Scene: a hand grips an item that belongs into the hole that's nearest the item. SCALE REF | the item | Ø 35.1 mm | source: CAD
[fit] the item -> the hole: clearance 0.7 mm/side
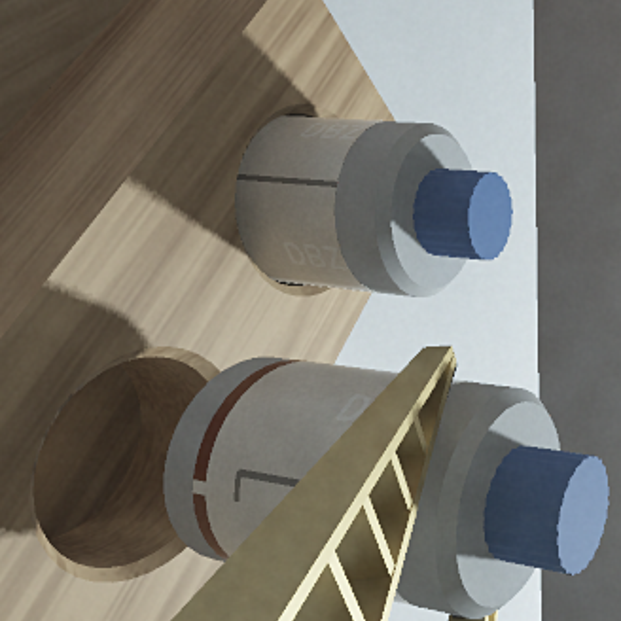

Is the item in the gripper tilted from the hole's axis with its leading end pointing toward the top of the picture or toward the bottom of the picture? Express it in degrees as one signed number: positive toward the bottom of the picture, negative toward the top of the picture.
0
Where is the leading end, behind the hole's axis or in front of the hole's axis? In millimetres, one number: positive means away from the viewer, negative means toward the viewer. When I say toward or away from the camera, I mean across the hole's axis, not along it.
4.4
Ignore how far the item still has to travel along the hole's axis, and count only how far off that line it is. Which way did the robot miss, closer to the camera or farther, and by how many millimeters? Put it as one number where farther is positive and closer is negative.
+4.4 mm
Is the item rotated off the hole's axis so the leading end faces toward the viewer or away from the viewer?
away
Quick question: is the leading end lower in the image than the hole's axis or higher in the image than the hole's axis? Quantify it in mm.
higher, 4.2 mm
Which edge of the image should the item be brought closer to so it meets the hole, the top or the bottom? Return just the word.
bottom
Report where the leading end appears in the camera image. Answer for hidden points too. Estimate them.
x=246, y=455
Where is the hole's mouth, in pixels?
x=148, y=462
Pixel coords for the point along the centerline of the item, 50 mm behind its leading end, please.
x=494, y=498
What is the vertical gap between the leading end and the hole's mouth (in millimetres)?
15.3 mm
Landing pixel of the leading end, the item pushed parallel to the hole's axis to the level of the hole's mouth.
x=177, y=442
